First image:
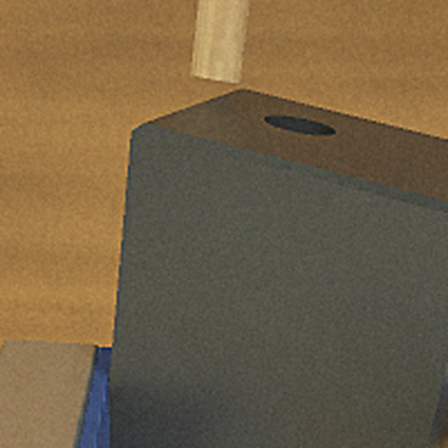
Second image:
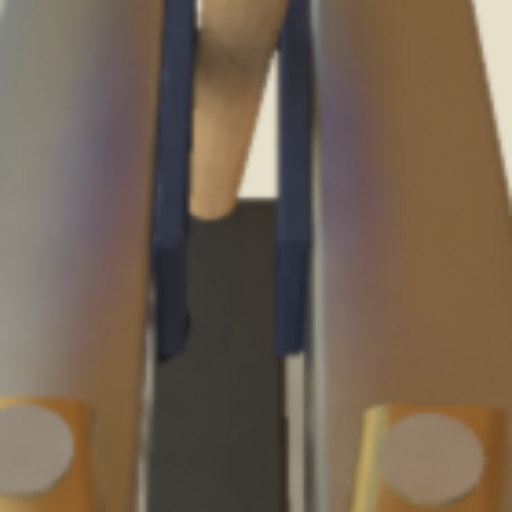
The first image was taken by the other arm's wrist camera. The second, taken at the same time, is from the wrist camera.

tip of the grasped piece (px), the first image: (215, 79)
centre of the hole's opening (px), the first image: (299, 125)
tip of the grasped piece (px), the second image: (209, 190)
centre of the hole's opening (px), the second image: (148, 324)
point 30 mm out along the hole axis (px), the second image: (88, 279)
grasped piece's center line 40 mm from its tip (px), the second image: (237, 38)
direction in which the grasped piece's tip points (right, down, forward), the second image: [-0.08, 0.20, 0.98]
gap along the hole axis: 1.1 mm
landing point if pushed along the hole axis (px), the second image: (211, 192)
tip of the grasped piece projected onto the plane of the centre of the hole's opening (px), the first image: (213, 91)

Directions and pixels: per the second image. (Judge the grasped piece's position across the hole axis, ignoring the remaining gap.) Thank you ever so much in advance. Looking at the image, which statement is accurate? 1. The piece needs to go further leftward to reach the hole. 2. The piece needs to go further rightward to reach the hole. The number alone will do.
1

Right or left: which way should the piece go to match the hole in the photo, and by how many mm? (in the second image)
Left, 4.8 mm

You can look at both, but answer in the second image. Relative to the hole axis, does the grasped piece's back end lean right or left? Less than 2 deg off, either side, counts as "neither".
right

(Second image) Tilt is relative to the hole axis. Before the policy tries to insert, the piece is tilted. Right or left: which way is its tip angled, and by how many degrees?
Left, 8 degrees

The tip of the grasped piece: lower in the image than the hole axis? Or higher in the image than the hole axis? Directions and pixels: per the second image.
higher

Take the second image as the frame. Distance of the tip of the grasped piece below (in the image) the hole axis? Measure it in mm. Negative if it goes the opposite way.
-10.3

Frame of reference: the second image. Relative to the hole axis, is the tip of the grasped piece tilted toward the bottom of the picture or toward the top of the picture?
down

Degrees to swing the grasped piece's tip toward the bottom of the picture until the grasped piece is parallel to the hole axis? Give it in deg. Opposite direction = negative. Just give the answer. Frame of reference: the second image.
-3
